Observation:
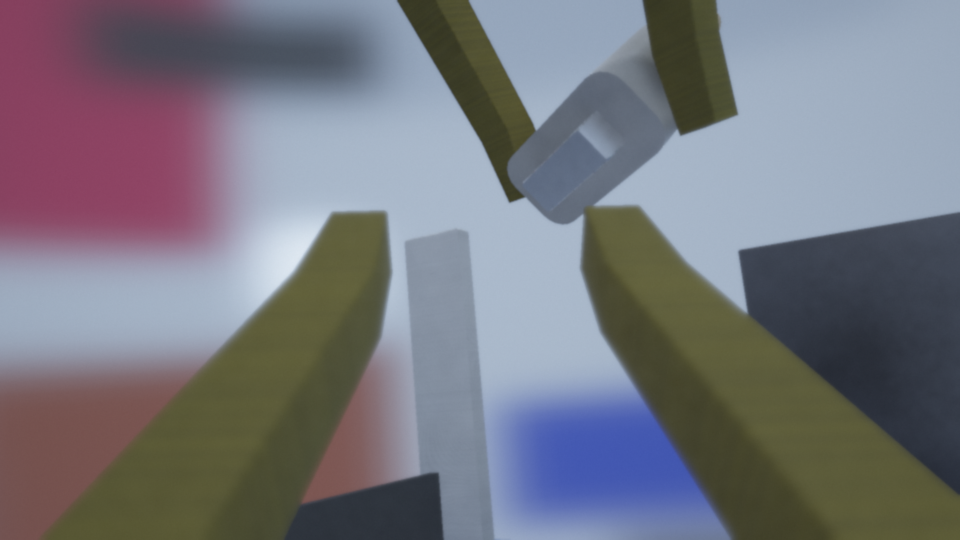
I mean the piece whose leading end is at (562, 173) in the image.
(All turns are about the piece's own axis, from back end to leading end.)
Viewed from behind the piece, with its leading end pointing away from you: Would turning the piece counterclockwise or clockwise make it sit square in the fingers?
counterclockwise

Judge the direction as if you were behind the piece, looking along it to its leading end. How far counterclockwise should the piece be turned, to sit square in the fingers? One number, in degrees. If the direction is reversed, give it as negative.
16
